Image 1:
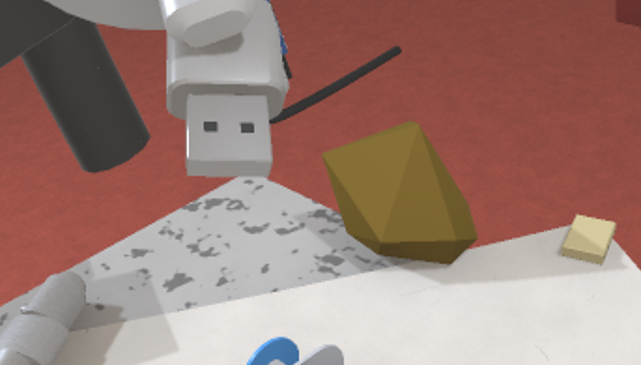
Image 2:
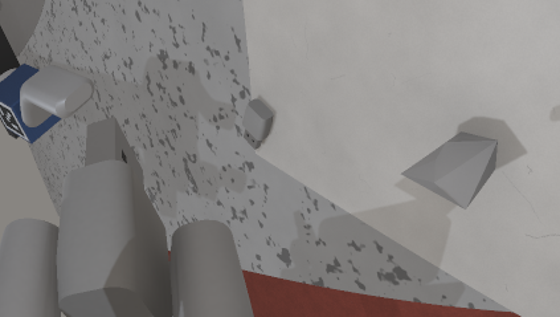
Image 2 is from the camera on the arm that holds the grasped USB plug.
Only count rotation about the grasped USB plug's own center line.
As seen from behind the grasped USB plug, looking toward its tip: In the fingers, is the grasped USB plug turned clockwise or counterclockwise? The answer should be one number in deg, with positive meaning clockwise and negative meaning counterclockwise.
-22

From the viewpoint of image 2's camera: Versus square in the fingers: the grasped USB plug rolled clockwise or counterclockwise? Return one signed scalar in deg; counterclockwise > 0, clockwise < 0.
+22

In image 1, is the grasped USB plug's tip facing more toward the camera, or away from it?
toward
